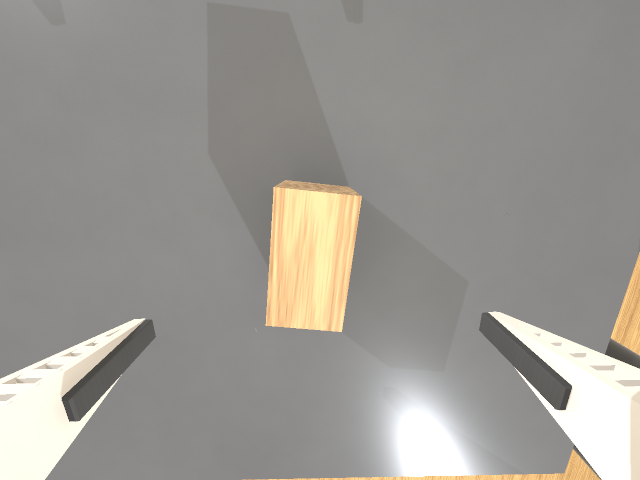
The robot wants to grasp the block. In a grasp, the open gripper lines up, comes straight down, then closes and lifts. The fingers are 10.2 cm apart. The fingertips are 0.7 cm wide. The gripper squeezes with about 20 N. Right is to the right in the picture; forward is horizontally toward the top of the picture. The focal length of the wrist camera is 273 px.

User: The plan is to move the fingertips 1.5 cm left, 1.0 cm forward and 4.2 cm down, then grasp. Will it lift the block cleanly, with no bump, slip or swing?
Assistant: Yes.
